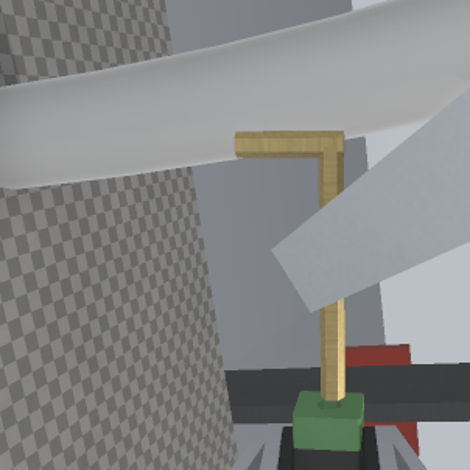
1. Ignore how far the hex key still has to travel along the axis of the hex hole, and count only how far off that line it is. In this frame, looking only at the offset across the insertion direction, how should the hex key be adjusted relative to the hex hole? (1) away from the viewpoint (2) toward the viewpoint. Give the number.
1

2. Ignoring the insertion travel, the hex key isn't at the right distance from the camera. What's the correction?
Move it farther from the camera.

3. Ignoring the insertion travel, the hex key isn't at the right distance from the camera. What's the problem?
It's too close to the camera.

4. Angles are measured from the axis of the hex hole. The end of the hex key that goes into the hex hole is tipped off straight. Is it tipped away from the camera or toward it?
toward

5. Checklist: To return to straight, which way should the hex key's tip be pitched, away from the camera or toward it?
The tip should be pitched 2° away from the camera.

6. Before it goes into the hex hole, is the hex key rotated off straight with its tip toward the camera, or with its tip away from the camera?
It's rotated with its tip toward the camera.
